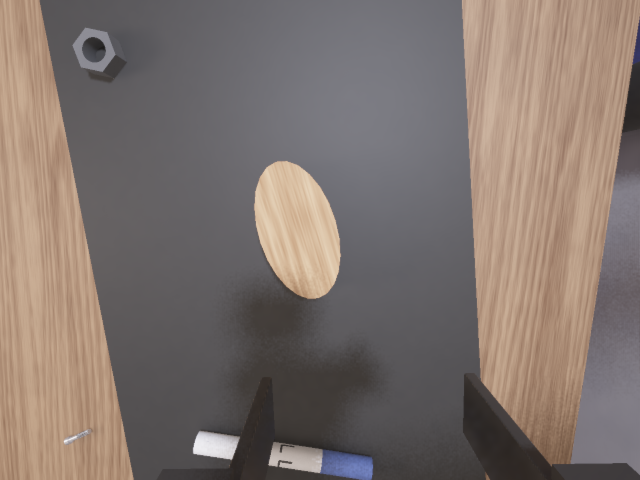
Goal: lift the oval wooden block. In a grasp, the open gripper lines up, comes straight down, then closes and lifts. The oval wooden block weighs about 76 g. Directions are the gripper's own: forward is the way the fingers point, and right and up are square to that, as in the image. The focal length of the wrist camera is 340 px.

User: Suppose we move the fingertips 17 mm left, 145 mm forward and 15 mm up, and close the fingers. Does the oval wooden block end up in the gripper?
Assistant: No
